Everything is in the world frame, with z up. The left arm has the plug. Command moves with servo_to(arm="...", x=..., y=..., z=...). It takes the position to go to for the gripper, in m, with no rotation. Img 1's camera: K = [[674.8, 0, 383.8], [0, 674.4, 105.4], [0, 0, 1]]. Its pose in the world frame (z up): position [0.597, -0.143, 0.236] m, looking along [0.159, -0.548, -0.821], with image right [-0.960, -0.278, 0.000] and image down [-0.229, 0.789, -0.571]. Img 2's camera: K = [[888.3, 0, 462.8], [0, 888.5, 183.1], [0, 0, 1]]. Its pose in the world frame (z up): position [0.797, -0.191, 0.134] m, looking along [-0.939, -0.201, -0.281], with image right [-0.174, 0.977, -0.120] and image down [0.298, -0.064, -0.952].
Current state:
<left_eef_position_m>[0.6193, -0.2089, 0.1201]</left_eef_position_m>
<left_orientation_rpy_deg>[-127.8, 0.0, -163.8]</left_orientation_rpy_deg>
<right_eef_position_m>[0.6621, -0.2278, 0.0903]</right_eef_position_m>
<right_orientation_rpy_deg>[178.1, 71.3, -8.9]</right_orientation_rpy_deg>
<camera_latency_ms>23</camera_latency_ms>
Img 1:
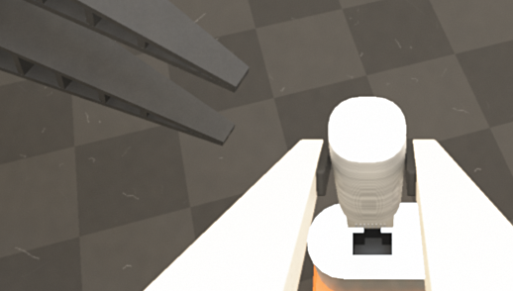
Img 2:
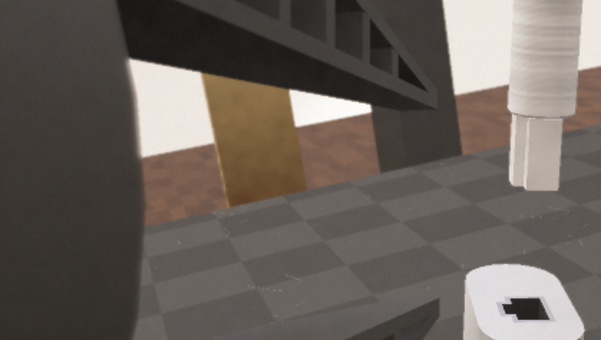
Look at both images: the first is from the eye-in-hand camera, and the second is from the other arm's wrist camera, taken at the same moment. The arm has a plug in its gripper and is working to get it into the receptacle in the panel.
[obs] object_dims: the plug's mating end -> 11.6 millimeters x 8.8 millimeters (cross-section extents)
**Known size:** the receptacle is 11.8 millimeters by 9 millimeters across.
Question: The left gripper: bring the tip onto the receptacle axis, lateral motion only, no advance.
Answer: servo_to(arm="left", x=0.6193, y=-0.2089, z=0.1201)
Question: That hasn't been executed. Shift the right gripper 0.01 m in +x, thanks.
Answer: servo_to(arm="right", x=0.6721, y=-0.2278, z=0.0903)
